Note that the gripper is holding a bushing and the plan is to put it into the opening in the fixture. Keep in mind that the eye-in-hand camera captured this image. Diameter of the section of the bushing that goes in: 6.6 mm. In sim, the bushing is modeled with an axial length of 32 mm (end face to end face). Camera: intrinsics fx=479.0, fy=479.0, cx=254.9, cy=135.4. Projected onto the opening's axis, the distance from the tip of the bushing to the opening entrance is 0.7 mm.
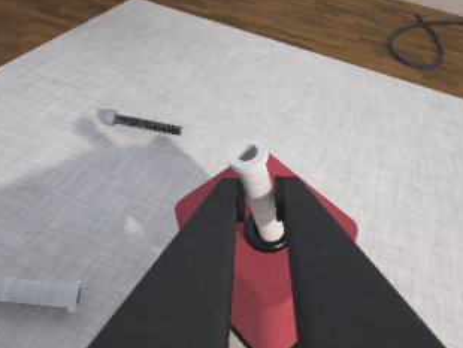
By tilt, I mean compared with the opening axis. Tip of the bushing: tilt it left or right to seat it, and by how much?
Left by 10°
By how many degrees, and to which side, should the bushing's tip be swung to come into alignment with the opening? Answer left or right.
10 degrees, left
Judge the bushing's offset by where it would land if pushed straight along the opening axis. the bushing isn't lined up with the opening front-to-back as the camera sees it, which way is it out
forward, toward the camera
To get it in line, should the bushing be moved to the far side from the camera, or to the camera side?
To the far side from the camera, 1.8 mm.
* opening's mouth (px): (268, 226)
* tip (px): (271, 230)
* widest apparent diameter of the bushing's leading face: 24 px
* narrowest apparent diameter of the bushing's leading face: 20 px
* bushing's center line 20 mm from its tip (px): (257, 185)
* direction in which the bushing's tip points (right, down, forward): [0.20, 0.69, 0.70]
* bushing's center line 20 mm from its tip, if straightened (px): (272, 185)
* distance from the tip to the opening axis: 2.0 mm
